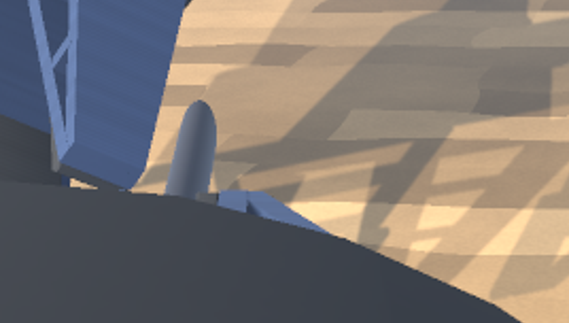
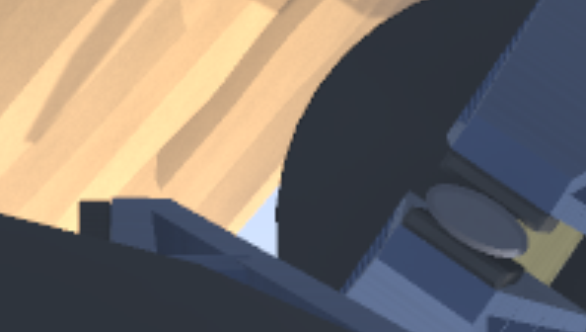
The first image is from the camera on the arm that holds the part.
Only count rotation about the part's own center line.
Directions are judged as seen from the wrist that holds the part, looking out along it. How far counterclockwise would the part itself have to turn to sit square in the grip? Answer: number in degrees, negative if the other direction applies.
4
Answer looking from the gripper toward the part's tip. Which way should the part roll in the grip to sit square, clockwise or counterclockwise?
counterclockwise
